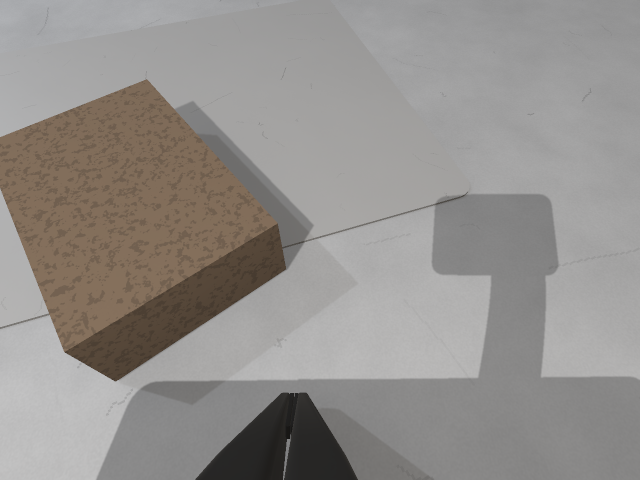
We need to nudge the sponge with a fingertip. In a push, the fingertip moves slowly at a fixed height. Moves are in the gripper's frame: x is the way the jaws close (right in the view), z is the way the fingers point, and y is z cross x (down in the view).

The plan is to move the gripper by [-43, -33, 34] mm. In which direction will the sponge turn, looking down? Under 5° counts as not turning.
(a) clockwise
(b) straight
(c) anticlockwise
b

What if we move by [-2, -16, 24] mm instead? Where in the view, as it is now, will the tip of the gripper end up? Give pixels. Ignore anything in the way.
[293, 315]

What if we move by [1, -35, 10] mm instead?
[297, 276]
